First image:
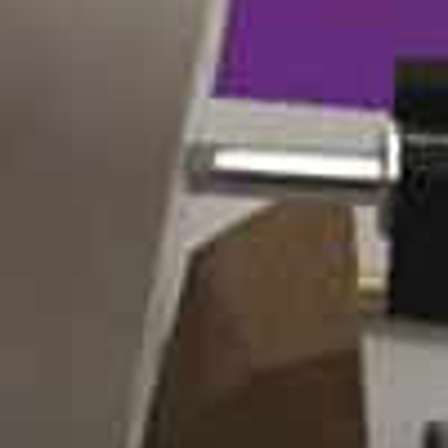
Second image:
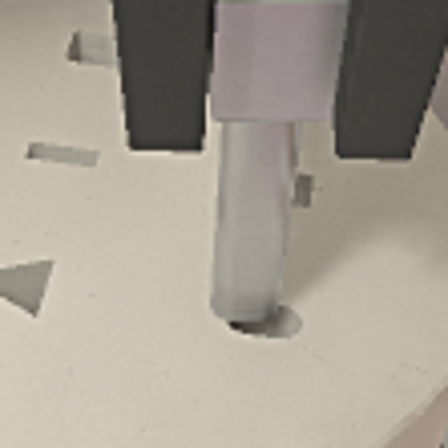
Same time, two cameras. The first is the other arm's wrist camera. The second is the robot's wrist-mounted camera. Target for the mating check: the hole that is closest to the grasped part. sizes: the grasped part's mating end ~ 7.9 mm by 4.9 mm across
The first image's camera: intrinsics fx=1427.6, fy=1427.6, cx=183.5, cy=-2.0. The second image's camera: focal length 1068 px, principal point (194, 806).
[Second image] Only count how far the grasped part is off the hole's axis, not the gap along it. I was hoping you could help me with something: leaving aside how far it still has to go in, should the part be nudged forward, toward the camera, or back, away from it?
forward

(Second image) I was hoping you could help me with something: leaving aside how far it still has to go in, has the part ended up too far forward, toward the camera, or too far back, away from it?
back

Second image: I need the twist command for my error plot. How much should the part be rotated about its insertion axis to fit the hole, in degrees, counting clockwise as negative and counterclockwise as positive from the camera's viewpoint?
-11°

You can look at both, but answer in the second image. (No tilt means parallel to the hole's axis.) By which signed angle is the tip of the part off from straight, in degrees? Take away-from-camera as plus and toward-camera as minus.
+8°

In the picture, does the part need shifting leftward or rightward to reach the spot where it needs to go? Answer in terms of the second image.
It needs shifting rightward.

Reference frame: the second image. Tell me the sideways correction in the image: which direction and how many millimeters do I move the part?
Right, 2 mm
